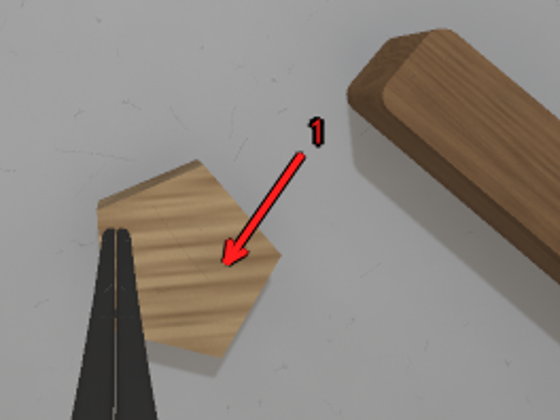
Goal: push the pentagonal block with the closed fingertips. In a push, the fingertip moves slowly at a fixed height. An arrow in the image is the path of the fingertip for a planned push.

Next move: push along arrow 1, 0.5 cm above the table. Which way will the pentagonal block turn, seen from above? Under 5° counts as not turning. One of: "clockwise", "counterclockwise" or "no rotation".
clockwise
